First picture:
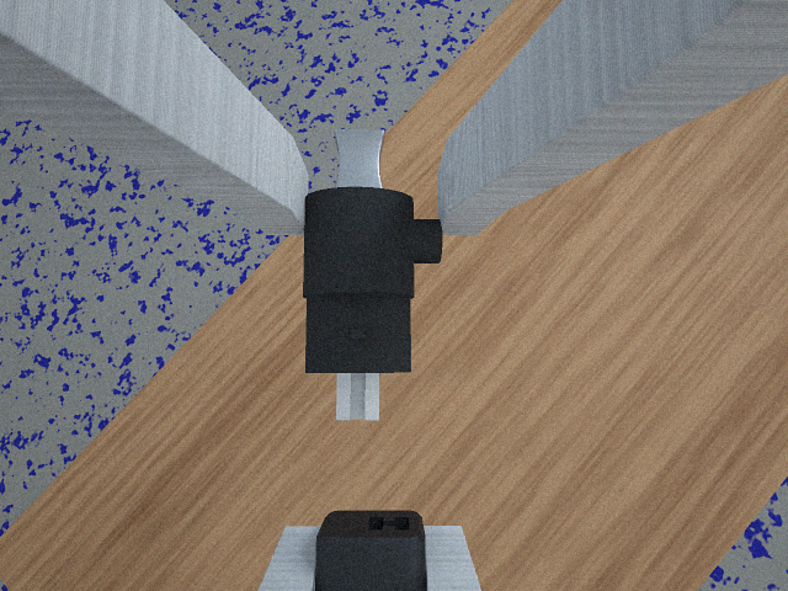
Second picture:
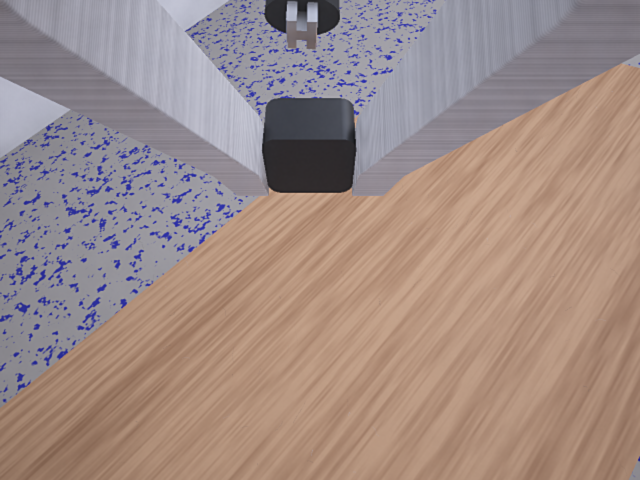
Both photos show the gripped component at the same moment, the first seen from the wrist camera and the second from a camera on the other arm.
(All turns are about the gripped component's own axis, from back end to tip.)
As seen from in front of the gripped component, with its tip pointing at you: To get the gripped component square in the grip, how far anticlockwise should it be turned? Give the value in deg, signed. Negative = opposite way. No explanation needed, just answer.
2
